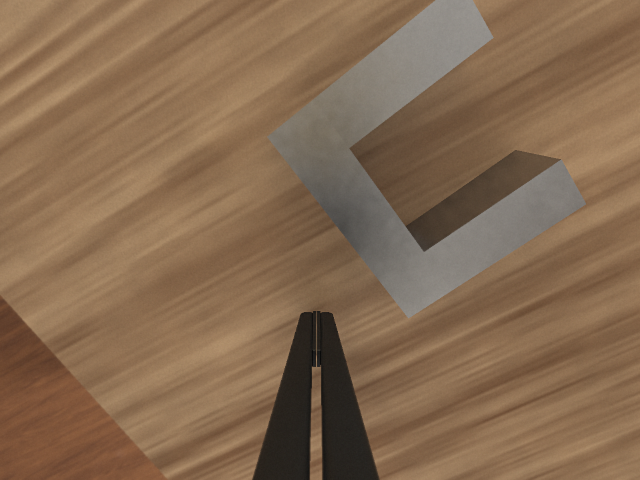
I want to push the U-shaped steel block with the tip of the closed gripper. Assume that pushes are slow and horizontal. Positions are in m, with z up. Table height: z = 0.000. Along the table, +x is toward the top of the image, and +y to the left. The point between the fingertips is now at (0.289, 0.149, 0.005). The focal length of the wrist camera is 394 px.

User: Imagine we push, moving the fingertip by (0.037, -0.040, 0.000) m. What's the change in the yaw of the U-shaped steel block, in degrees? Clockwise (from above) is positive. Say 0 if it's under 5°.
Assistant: -27

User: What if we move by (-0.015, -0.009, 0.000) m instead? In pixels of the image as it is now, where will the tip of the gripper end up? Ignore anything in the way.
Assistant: (339, 351)

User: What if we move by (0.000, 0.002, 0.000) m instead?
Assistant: (311, 318)
